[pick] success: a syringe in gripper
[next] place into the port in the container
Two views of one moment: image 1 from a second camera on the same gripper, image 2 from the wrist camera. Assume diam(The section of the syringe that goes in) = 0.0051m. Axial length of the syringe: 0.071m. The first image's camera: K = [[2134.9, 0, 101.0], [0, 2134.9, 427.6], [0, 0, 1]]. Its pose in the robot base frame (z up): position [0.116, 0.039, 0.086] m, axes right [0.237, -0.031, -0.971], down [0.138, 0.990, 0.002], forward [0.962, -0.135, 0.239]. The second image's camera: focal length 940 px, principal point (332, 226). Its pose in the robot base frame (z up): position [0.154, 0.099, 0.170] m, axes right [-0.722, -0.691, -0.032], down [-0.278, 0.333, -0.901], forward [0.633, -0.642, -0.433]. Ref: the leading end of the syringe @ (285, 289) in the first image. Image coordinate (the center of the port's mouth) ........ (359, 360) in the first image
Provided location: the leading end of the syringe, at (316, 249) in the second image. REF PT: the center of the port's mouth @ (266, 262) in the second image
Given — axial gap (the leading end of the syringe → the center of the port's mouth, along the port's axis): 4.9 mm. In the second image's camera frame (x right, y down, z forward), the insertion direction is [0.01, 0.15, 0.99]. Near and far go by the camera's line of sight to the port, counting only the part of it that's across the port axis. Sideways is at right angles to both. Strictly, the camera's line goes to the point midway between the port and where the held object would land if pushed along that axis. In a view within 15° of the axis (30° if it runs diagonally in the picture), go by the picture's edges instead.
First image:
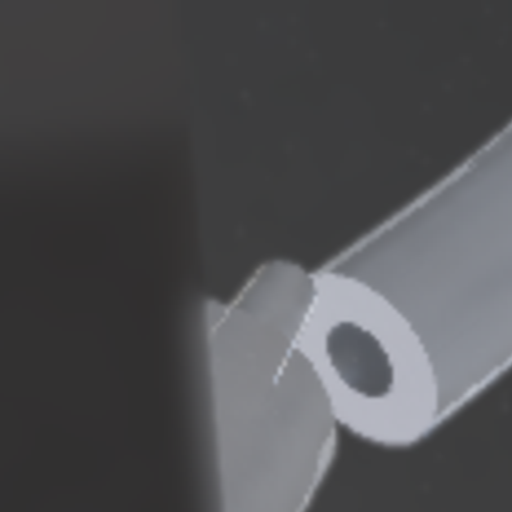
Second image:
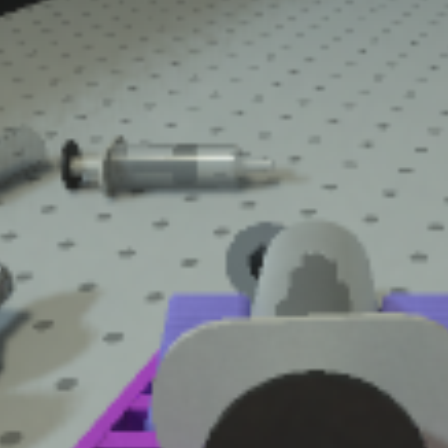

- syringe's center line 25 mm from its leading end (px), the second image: (316, 301)
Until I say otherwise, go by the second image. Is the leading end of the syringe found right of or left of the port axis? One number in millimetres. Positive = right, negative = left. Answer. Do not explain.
8
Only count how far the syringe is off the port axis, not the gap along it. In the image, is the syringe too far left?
No
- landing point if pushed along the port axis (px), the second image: (317, 254)
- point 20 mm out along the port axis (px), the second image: (254, 245)
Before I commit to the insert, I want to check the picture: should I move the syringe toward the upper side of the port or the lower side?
Move it toward the lower side in the picture.
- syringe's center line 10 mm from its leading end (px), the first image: (227, 383)
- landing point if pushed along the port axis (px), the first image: (337, 252)
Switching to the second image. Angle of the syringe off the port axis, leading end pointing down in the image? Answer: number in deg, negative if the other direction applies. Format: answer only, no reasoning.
-22
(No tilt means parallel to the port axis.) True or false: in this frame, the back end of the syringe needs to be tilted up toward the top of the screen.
True
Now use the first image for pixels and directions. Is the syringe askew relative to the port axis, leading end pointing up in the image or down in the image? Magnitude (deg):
15° up
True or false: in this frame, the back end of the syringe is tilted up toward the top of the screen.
False
